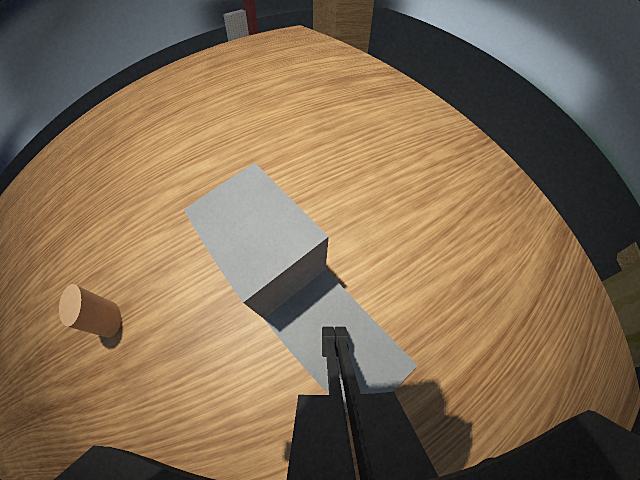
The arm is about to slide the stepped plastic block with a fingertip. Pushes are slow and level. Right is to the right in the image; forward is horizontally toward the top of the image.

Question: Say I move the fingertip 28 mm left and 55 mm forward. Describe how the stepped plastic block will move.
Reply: It slides, and turns counterclockwise by about 10° (seen from above).
